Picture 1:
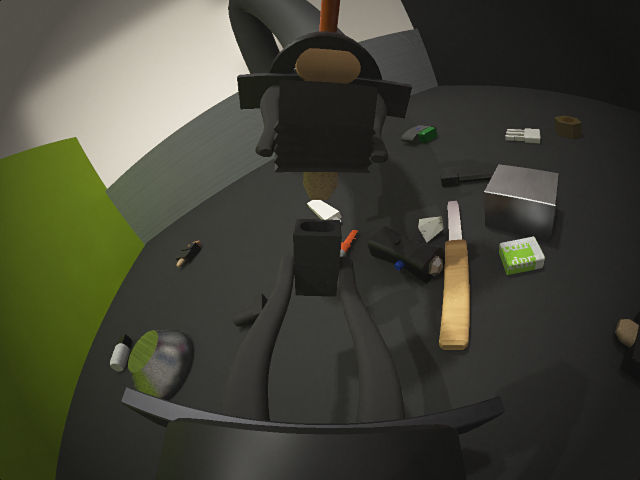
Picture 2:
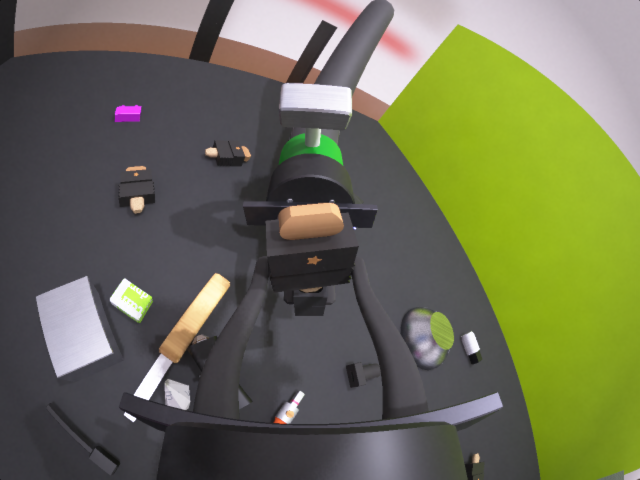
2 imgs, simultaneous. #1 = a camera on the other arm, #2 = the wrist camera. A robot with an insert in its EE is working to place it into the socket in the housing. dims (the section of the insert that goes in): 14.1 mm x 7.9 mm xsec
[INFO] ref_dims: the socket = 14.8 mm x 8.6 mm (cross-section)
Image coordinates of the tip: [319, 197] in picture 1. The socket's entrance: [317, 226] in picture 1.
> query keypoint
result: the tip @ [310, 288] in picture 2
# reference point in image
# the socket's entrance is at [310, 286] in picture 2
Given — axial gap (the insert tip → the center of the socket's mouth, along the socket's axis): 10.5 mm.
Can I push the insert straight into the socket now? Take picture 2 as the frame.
No. Turn the insert 8 degrees clockwise, as seen from its rear end. Move the insert 6 mm further from the camera. Then guide it straight in.

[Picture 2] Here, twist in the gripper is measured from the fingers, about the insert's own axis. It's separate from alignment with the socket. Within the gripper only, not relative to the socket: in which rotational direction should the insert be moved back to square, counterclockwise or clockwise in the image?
Clockwise
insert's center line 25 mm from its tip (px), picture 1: [322, 139]
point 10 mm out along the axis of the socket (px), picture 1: [318, 204]
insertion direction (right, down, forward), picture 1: [-0.03, 0.84, 0.55]
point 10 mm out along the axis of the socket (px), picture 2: [310, 278]
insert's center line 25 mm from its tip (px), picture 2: [310, 263]
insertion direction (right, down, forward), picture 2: [-0.06, 0.59, 0.81]
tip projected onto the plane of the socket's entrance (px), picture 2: [309, 295]
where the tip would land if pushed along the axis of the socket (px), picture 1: [318, 219]

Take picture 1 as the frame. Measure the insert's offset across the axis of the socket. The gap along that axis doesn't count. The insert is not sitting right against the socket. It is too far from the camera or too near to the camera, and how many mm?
Too far from the camera, by 6 mm.

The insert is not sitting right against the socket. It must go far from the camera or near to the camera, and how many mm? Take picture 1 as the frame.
Near to the camera, by 6 mm.

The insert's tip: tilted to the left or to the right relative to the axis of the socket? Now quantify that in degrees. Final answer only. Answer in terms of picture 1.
left, 1 degree

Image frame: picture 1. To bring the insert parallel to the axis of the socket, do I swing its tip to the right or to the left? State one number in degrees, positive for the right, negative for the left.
1
